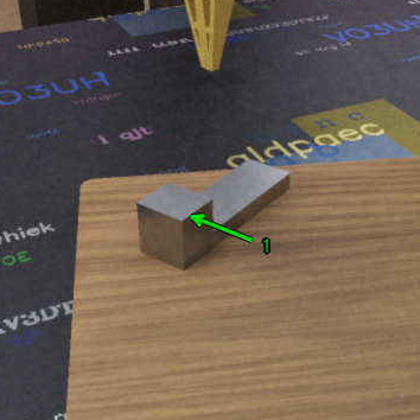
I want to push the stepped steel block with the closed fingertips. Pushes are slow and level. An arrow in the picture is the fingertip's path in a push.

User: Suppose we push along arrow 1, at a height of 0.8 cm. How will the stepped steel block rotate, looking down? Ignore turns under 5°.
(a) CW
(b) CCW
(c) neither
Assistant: a
